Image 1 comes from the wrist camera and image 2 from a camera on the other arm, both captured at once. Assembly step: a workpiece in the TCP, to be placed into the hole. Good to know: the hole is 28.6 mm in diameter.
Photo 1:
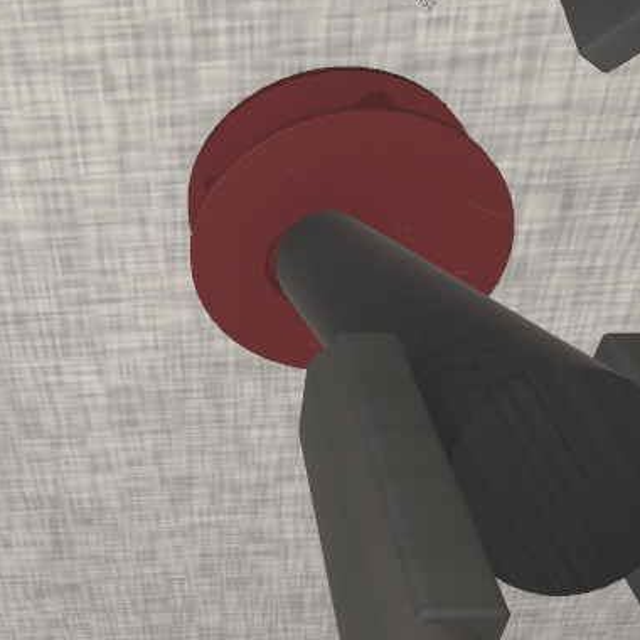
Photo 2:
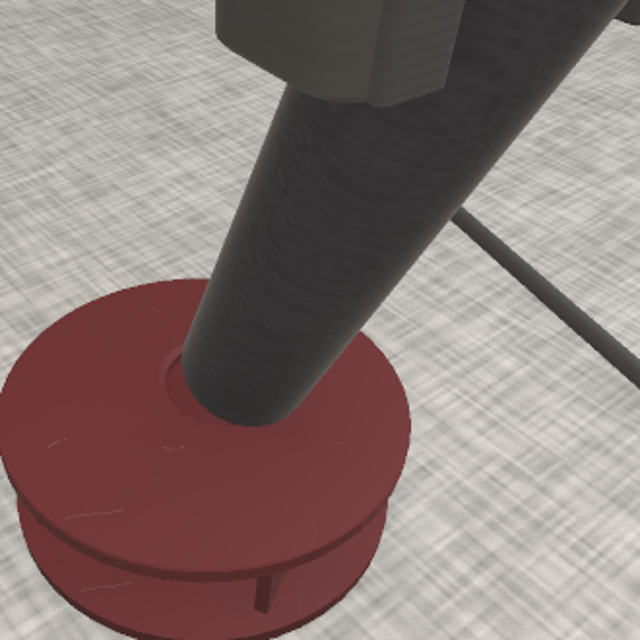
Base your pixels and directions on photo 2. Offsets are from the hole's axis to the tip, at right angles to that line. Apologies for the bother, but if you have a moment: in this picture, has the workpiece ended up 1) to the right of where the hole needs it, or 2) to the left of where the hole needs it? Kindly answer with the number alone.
1

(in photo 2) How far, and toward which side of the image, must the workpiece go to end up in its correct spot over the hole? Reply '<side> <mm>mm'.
left 4.0mm

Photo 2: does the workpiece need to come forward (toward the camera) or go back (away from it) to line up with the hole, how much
back, 5.1 mm

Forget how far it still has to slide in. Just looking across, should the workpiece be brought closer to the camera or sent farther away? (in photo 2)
farther away

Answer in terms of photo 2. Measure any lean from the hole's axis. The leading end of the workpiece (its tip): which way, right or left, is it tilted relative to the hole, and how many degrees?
Left, 13°

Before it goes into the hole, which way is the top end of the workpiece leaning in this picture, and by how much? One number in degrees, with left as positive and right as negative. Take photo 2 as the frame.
-13°

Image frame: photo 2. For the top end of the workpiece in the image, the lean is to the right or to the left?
right

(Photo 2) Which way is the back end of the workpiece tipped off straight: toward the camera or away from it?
The back end is tipped toward the camera.
